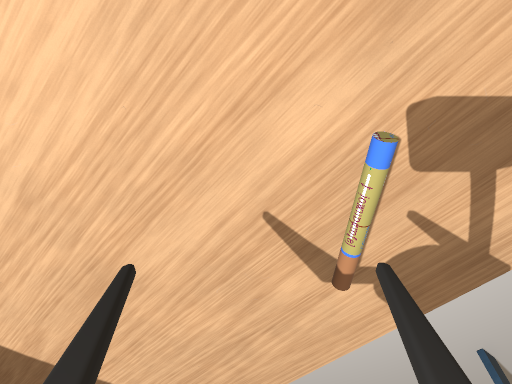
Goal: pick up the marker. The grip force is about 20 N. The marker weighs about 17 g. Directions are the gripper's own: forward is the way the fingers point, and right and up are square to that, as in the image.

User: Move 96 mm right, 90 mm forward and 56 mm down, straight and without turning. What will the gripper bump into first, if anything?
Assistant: Nothing
